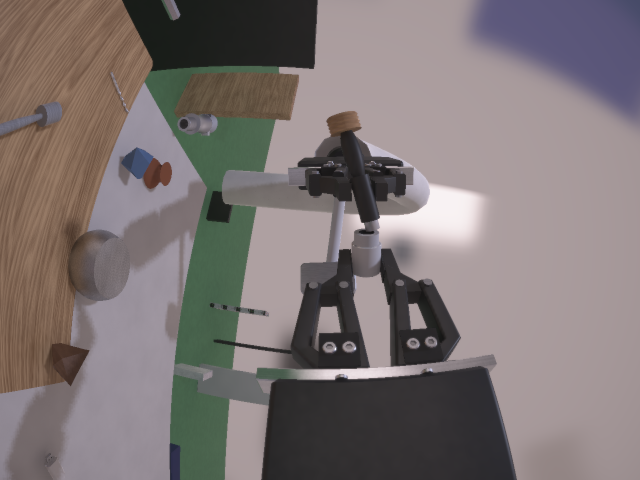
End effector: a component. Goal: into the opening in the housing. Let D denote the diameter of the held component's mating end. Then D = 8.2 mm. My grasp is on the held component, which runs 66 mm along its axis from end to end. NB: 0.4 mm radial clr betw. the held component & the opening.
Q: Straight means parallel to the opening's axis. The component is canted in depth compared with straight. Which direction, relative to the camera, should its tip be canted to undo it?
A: Away from the camera

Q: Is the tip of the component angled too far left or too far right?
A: Too far right

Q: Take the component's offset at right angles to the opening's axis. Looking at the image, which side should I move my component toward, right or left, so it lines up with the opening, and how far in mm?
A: Left, 3.5 mm

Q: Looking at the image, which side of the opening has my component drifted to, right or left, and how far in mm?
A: Right, 3.5 mm

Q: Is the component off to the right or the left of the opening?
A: It's off to the right.
